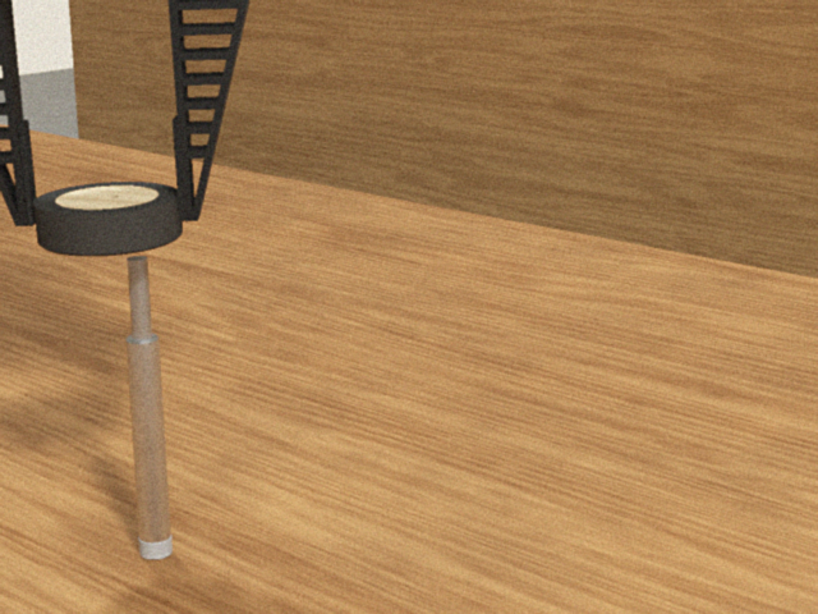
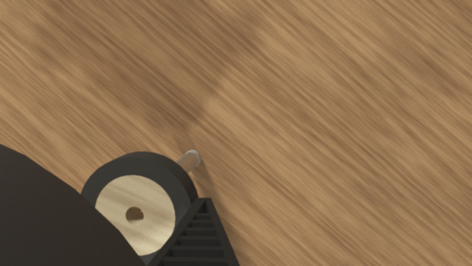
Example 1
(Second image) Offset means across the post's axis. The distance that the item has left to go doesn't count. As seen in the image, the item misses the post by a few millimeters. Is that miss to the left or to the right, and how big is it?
To the right, 6.2 mm

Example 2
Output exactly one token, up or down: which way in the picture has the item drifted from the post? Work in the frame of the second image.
up

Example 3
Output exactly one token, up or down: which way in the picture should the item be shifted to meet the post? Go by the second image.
down

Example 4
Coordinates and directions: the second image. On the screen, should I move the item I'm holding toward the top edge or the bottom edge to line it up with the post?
bottom
